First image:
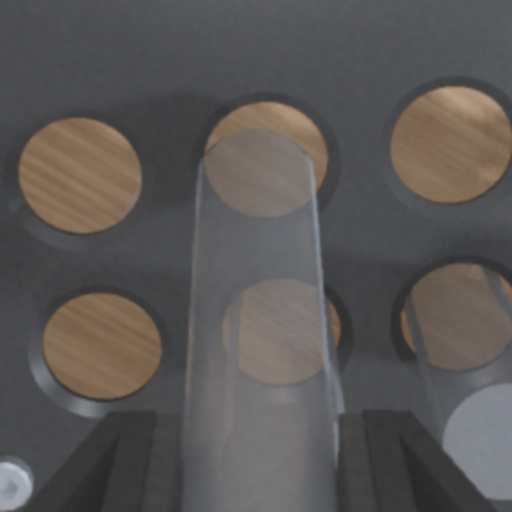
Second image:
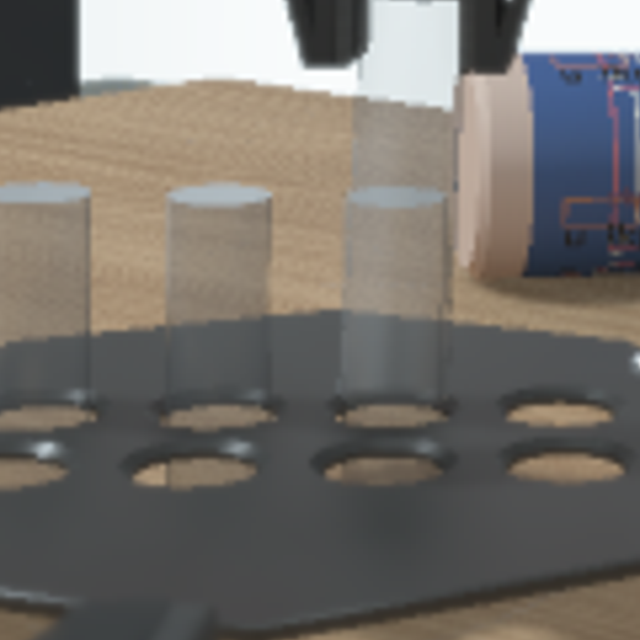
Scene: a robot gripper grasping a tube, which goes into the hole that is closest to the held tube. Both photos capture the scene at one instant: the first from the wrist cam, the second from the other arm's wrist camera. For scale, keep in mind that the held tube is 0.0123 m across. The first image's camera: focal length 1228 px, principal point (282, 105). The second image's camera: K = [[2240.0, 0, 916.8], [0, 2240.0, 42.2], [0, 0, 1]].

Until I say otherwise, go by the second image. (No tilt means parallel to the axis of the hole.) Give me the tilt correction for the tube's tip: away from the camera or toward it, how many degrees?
Away from the camera, 19°
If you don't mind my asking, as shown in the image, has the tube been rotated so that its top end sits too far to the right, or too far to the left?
Its top end sits 2° too far to the right.
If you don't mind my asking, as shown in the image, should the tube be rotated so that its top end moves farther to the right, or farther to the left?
Its top end should move 2° farther to the left.
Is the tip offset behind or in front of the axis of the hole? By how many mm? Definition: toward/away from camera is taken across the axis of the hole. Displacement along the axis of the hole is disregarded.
1.6 mm in front
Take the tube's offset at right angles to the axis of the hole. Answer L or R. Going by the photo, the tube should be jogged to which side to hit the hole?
L
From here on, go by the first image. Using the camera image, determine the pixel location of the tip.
(256, 172)
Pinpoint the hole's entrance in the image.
(266, 164)
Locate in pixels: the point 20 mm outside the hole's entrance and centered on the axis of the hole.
(267, 226)
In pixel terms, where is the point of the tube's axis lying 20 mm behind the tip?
(257, 301)
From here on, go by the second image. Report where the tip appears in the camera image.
(393, 403)
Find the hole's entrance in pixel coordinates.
(384, 460)
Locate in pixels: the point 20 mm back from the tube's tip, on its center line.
(402, 230)
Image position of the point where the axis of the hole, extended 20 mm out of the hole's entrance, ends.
(387, 293)
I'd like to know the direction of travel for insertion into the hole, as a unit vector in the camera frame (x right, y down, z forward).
[-0.05, 0.99, 0.13]
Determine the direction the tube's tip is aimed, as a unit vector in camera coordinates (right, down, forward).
[-0.01, 0.98, -0.19]
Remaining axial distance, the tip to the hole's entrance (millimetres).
7.4 mm
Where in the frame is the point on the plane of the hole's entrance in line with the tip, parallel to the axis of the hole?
(392, 464)
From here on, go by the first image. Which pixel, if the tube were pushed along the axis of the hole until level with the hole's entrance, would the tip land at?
(256, 151)
